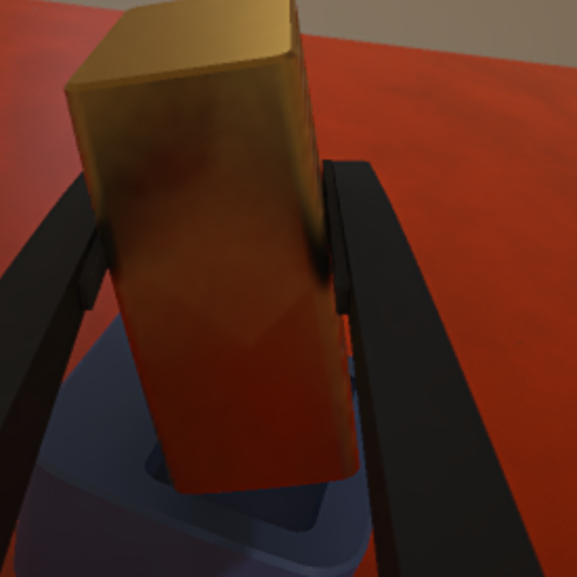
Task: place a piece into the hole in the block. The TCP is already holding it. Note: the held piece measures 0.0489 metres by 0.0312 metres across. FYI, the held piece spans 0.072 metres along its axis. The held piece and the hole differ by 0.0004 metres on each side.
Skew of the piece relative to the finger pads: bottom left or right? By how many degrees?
Right, 9°
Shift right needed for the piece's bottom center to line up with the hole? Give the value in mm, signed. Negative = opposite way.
0.2
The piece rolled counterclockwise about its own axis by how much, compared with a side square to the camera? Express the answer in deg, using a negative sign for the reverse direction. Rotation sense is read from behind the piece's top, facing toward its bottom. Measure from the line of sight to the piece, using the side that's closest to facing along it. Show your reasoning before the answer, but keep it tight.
Across its bottom, its midline runs from [189, 408] to [347, 391]
Square to the camera, that would run from [189, 415] to [346, 384]
So it's rolled about 8° clockwise
Final answer: -8
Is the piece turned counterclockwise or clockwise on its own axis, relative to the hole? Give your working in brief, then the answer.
Across its bottom, its midline runs from [189, 408] to [347, 391]
Matched to the hole, that would run from [193, 396] to [346, 403]
So it's rolled about 14° counterclockwise
Final answer: Counterclockwise
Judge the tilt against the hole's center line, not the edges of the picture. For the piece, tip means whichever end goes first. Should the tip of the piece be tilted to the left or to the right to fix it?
The tip should be tilted to the left.
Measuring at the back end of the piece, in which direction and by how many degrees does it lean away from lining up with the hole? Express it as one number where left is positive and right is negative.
+23°
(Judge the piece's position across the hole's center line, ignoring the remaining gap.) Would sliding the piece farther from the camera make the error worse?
No
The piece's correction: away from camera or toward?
Away from the camera.
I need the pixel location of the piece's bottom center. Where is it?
[267, 401]
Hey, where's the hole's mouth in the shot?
[261, 422]
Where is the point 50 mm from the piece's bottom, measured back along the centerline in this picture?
[218, 158]
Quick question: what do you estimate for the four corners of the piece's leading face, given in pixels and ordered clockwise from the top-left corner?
[200, 339], [340, 322], [356, 478], [175, 495]
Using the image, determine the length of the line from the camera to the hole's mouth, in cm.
17.2 cm
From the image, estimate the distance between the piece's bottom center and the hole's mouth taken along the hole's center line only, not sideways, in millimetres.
9.9 mm
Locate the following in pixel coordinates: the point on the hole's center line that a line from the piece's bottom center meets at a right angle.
[273, 386]
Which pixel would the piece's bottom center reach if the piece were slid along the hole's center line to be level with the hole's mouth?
[255, 436]
